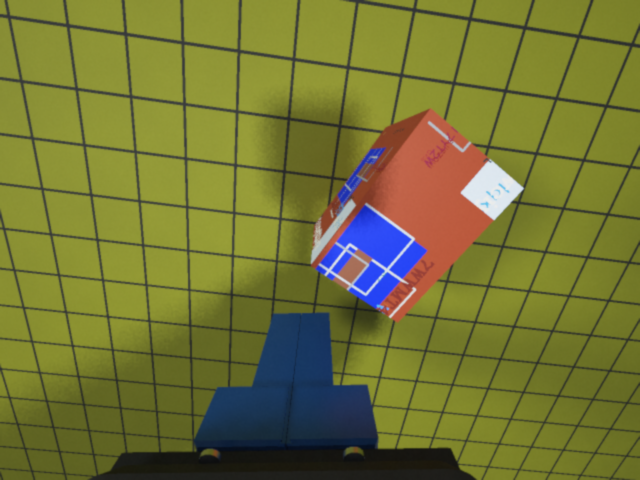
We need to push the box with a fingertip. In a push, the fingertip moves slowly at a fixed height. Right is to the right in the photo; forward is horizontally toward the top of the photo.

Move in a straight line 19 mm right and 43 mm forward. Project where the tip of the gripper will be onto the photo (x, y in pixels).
[342, 243]

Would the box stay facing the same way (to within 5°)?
No

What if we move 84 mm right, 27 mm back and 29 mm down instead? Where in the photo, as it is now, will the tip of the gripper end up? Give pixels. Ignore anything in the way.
[439, 333]
